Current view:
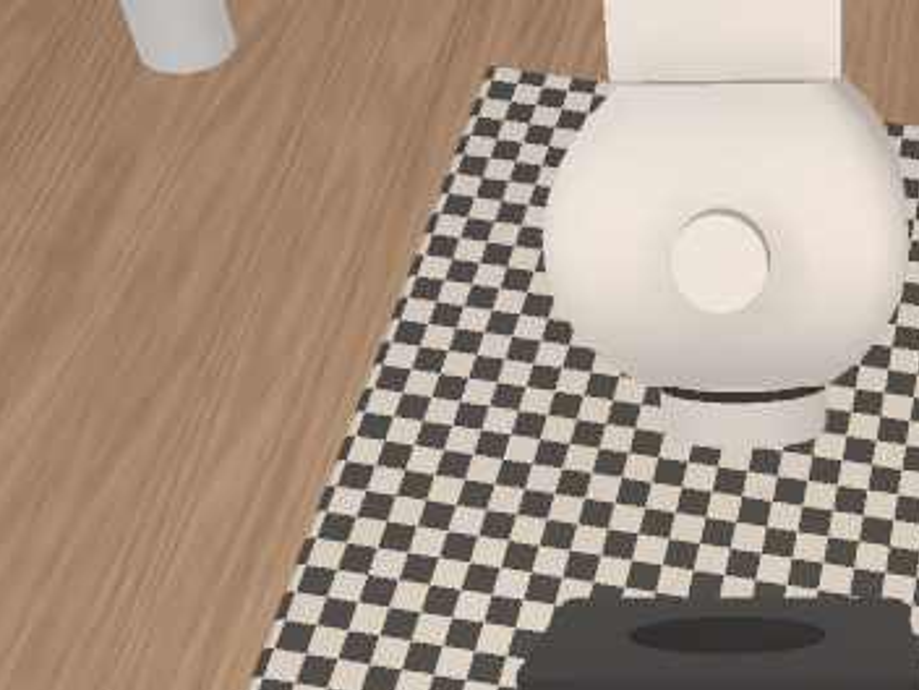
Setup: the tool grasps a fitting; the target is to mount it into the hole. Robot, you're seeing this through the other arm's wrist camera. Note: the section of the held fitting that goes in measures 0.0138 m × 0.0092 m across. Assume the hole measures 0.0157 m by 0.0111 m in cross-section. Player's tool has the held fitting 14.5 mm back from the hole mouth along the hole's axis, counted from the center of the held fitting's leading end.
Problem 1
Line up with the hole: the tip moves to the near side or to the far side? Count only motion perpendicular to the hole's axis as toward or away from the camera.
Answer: near side

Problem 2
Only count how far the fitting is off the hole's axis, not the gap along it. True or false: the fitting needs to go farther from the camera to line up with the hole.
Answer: False

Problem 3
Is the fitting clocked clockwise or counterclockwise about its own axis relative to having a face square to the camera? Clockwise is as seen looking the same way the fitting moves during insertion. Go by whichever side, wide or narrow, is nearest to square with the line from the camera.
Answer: clockwise

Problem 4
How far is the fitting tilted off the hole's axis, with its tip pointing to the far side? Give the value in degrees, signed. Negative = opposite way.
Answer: 11.6

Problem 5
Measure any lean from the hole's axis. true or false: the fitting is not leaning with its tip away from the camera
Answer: false

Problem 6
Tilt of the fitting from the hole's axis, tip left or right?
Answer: right

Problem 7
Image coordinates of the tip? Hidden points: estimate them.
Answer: (744, 431)

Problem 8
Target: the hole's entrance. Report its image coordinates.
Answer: (727, 634)

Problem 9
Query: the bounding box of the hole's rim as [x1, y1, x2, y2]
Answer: [628, 616, 826, 654]

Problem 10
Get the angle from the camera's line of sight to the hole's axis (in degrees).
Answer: 74.7

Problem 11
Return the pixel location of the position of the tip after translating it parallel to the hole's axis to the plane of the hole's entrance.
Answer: (746, 599)

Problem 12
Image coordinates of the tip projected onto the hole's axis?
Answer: (725, 450)
